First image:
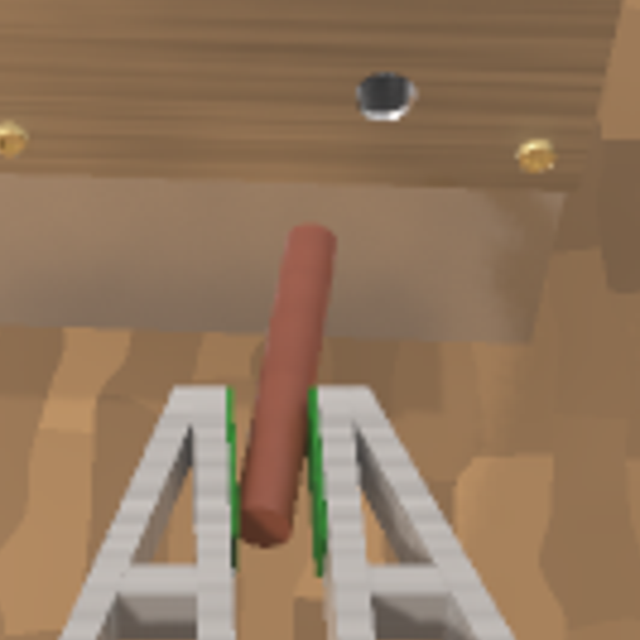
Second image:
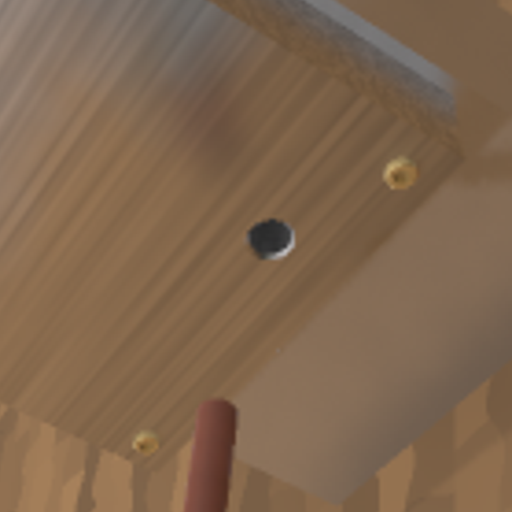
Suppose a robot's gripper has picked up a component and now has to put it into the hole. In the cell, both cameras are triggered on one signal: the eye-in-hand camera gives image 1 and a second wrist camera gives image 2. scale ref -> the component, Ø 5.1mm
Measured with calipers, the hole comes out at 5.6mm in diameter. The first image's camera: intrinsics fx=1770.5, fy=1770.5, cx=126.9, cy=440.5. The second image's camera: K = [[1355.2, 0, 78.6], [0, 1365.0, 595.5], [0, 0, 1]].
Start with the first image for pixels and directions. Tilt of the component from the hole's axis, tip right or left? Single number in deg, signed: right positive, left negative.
7
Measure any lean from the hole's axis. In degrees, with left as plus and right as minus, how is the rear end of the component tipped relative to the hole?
+7°
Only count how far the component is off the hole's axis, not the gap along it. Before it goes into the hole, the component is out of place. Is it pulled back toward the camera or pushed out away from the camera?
Pulled back
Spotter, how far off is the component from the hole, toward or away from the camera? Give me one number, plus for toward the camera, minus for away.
+3.7 mm
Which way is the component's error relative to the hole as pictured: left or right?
Left
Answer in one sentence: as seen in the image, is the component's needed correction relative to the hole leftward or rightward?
Its needed correction is rightward.
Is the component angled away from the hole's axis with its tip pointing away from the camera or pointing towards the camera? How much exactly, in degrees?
Away, 3°
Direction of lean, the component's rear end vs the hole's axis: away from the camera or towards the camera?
Towards
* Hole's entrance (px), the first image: (384, 96)
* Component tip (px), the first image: (311, 243)
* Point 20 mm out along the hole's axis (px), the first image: (390, 224)
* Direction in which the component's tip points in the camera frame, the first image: [0.18, -0.72, 0.66]
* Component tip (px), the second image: (217, 412)
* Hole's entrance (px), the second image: (270, 240)
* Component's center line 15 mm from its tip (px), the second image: (205, 510)
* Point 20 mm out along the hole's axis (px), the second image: (275, 345)
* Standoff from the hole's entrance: 26.3 mm
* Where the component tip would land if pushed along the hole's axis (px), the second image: (216, 271)
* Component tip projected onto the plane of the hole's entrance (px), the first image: (311, 73)
